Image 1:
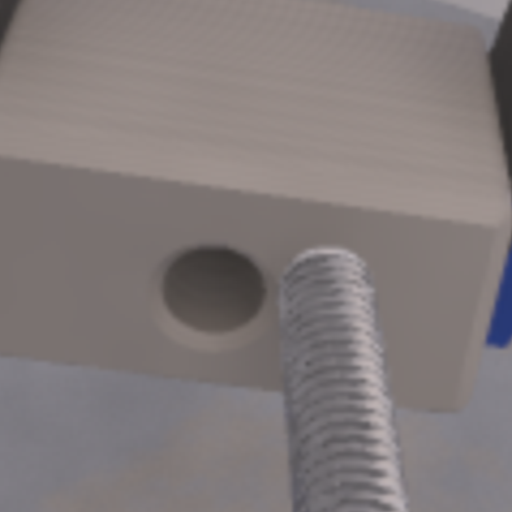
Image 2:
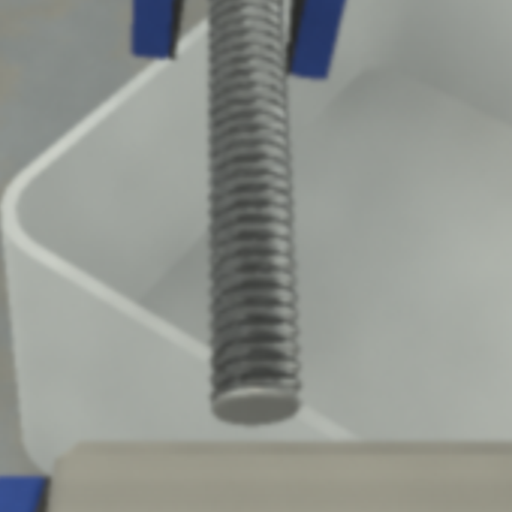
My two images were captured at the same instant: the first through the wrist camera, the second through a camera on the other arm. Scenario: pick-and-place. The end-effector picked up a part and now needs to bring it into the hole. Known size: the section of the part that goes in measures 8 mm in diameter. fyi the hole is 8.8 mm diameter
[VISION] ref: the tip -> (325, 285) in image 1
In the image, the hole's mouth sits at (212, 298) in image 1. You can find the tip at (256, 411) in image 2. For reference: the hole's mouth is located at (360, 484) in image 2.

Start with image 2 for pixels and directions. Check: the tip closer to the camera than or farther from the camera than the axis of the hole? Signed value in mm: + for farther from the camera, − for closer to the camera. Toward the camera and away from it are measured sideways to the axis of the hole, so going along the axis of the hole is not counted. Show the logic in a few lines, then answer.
Image 2: tip at (256, 411), hole at (360, 484)
Image 1: tip at (325, 285), hole at (212, 298)
Let g be the gap along the axis, d the offset away from image 2's camera, and s the offset to the right in image 2
s ≈ -8.9 mm
In image 2 it looks 5.9 mm out along the axis: 0.95 g - 0.3 d - 0.01 s = 5.9
In image 1 it looks -2.0 mm out along the axis: 0.57 g + 0.82 d = -2.0
Solving: g = 4.4 mm, d = -5.5 mm
=> -5.5

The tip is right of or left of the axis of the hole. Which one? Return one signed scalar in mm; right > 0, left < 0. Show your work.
Tip at (256, 411), hole at (360, 484)
Gap along the axis ≈ 4.4 mm
Pushed straight in, it lands at (254, 462)
Its miss has a component of 106.4 px left
Scale that way ≈ 11.9 px/mm
Offset = 106.4 / 11.9 = 8.9 mm
=> -8.9

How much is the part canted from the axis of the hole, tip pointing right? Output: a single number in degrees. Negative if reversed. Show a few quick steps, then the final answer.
Tip at (256, 411)
30 mm back along its center line: (248, 114)
If it were straight, that would be at (270, 117)
The difference has a component of 21.2 px left
At about 10.19 px/mm, that's 21.2 / 10.19 = 2.1 mm
Its rear end leans asin(2.1 / 30) = 4° that way, so its tip points right
=> 4
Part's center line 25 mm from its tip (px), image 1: (348, 488)
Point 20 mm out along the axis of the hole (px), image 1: (194, 452)
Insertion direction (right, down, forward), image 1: [-0.03, -0.44, 0.90]
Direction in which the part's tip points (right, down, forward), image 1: [-0.10, -0.43, 0.90]
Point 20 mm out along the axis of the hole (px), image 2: (359, 275)
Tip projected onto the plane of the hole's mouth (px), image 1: (326, 255)
